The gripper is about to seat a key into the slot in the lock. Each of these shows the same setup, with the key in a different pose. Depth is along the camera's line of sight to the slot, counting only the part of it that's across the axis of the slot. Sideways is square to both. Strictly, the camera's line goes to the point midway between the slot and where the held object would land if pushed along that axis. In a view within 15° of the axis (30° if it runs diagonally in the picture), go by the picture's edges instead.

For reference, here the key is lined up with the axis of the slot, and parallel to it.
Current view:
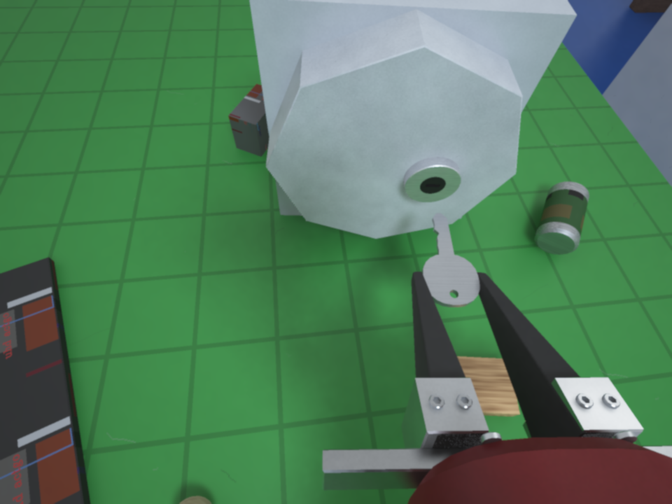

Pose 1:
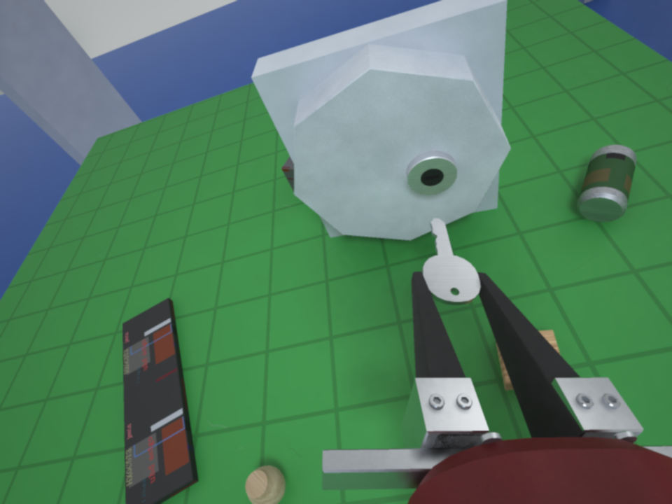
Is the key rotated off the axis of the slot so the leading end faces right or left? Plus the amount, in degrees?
2.5 degrees left
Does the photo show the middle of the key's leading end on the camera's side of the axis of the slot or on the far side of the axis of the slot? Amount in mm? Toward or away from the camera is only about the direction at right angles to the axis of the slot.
7.4 mm to the camera's side
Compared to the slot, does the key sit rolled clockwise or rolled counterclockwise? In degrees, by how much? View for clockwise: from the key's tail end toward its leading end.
19.9 degrees clockwise
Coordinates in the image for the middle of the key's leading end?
(435, 219)
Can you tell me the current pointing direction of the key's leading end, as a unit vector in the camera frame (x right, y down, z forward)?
[-0.02, -0.78, 0.62]
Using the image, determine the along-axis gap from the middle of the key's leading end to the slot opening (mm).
40.4

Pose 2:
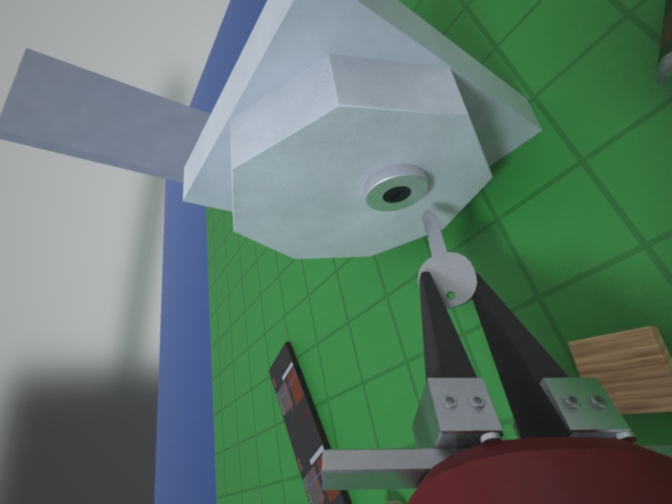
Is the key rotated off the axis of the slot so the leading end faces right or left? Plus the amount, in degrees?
0.0 degrees
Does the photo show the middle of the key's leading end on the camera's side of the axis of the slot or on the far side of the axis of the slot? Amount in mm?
18.4 mm to the far side
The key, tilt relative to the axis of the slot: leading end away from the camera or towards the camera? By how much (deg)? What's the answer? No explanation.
0.0 degrees
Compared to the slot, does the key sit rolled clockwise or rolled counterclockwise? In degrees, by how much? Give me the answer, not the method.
28.0 degrees clockwise
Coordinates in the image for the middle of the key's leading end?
(426, 211)
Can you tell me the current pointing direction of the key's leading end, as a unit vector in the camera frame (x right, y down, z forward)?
[-0.15, -0.89, 0.42]
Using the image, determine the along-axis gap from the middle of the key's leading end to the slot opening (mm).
3.0

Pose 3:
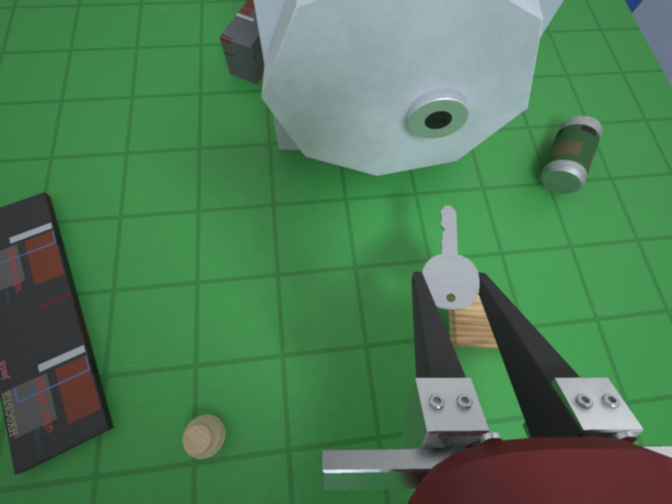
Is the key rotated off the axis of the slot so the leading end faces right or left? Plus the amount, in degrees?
4.4 degrees right
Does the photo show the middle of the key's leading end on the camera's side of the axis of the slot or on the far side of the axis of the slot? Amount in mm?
8.5 mm to the far side
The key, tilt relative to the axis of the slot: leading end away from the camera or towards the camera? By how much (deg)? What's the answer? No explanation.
3.8 degrees towards
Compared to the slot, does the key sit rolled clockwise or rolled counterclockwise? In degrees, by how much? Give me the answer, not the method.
9.0 degrees counterclockwise
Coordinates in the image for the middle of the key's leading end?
(447, 206)
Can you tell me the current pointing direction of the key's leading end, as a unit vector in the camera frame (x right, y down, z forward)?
[0.05, -0.96, 0.27]
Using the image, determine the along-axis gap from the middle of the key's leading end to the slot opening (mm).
44.5

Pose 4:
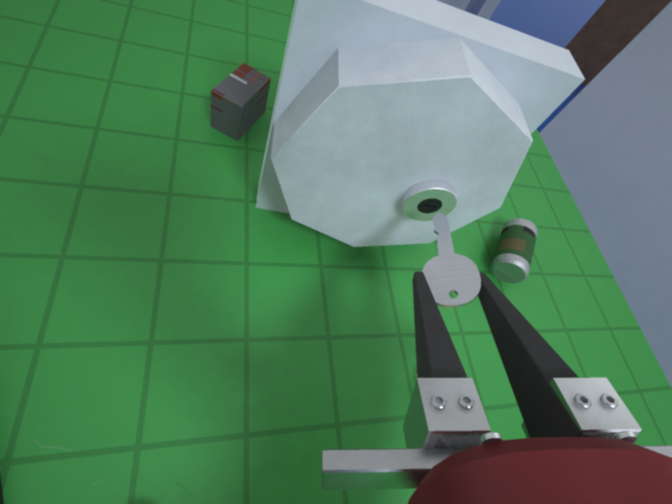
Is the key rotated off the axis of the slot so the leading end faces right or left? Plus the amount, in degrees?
0.0 degrees
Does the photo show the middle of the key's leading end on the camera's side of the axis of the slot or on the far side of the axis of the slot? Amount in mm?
10.2 mm to the camera's side
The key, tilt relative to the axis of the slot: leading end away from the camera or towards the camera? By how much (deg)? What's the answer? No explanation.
0.0 degrees
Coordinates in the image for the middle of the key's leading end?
(438, 214)
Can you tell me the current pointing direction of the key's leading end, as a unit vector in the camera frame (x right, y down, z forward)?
[-0.01, -0.86, 0.51]
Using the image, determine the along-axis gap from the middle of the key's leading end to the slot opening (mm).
13.4

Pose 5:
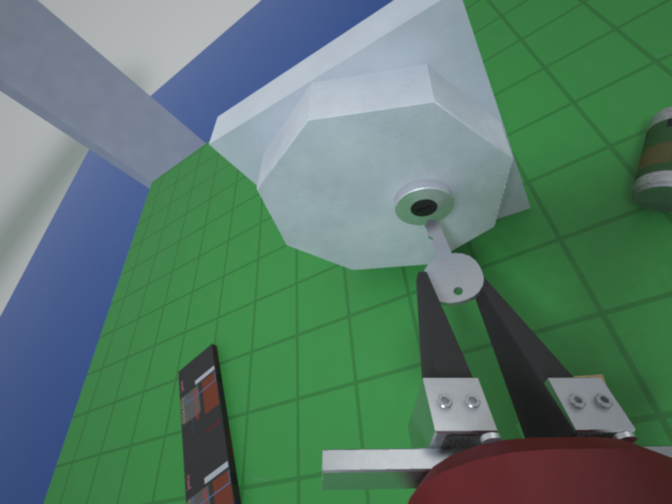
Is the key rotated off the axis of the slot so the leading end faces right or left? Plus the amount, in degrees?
9.8 degrees left
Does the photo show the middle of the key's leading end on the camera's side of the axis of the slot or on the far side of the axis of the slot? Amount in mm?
6.8 mm to the far side
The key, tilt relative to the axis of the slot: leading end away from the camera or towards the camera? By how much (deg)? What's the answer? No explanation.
3.7 degrees away
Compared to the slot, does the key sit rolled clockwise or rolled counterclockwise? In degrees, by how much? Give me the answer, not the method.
13.8 degrees clockwise
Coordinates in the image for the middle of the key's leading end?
(429, 221)
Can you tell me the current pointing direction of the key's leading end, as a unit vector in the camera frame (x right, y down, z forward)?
[-0.13, -0.76, 0.64]
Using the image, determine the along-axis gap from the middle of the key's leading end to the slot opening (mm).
3.7

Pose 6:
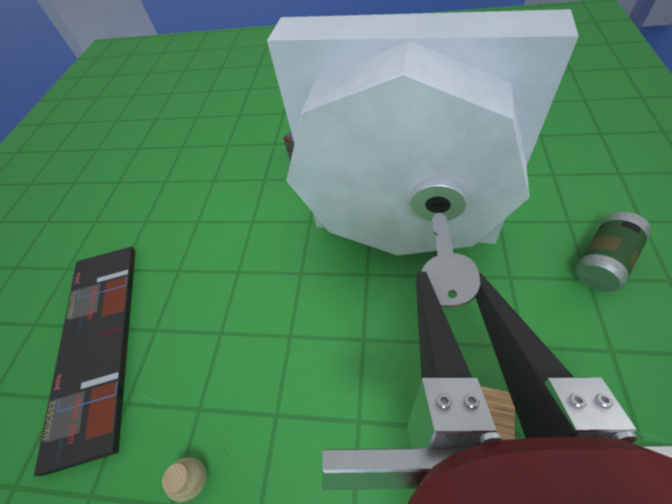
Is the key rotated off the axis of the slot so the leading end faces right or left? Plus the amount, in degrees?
11.8 degrees left
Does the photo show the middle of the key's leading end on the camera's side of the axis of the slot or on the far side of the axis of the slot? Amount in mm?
7.8 mm to the camera's side
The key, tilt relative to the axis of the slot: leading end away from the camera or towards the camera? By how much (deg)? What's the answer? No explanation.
4.5 degrees towards
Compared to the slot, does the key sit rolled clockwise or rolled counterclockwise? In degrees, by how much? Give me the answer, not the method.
12.2 degrees counterclockwise
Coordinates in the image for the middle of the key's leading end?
(437, 214)
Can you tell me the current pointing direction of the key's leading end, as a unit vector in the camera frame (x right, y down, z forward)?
[-0.01, -0.86, 0.51]
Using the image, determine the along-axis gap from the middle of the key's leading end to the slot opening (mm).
13.2

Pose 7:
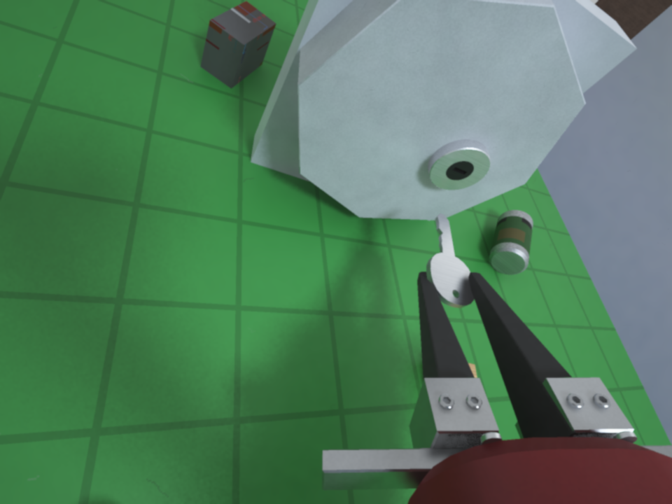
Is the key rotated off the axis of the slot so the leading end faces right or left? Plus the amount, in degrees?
1.7 degrees right
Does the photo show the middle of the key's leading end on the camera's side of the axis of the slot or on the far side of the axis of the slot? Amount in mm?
9.9 mm to the far side
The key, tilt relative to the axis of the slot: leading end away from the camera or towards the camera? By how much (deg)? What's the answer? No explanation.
1.2 degrees away
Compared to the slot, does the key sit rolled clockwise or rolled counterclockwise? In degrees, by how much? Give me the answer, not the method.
0.0 degrees
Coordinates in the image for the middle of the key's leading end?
(440, 215)
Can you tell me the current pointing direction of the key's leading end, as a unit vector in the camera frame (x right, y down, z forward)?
[0.02, -0.85, 0.53]
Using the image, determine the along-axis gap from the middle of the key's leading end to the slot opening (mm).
16.8
